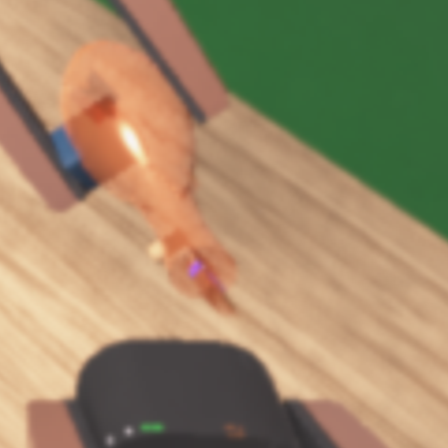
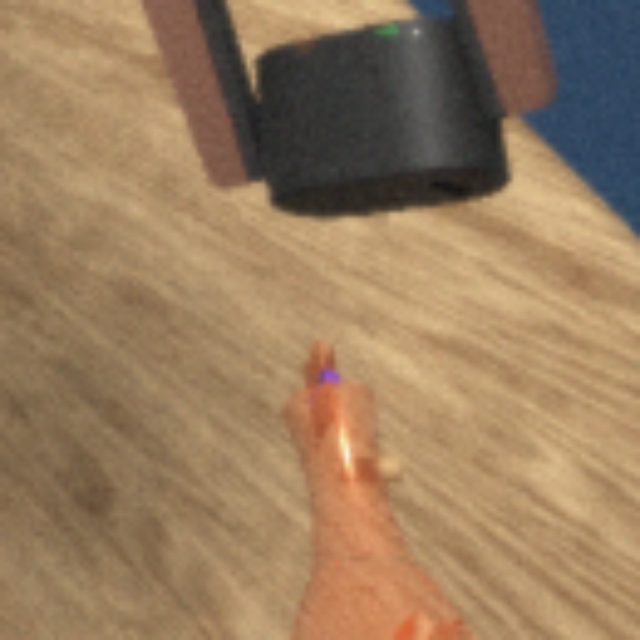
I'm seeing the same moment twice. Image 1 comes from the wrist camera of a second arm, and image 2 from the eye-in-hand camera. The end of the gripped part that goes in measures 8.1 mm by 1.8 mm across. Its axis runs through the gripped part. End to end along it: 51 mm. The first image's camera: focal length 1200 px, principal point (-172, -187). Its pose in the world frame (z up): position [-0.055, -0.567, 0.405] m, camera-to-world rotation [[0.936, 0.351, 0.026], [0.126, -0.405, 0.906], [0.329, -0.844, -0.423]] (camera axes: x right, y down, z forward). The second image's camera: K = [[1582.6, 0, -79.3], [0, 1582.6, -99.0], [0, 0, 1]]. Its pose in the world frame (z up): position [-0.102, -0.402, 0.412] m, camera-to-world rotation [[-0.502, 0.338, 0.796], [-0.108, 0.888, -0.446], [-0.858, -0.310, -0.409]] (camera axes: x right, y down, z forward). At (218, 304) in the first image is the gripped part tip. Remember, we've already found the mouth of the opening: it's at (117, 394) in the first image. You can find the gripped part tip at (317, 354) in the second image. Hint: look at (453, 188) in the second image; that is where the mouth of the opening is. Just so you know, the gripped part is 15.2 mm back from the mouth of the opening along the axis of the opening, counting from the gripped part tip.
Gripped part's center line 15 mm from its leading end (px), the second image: (348, 501)
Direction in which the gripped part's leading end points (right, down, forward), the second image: [-0.04, -0.78, 0.63]
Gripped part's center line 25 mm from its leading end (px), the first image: (152, 172)
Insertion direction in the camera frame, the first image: [-0.08, 0.28, -0.96]

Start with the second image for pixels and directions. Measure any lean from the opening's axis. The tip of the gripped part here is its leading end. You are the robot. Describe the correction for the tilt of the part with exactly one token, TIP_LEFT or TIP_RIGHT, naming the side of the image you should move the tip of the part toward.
TIP_RIGHT
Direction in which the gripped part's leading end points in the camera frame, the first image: [0.13, 0.47, -0.88]

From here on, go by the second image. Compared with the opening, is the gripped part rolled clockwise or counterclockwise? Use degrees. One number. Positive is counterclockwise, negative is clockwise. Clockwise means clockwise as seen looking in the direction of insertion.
-38

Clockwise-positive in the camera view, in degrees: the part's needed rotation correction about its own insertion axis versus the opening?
-38°

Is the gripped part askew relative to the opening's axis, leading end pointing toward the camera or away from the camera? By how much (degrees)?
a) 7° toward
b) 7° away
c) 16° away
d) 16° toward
c
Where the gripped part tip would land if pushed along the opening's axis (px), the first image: (247, 385)

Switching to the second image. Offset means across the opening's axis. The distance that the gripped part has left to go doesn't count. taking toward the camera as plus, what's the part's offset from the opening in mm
-4 mm

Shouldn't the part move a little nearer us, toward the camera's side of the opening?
Yes
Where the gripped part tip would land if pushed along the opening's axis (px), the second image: (301, 207)

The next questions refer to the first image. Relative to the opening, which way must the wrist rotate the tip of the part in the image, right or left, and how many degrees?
Left, 8 degrees

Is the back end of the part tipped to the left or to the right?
left
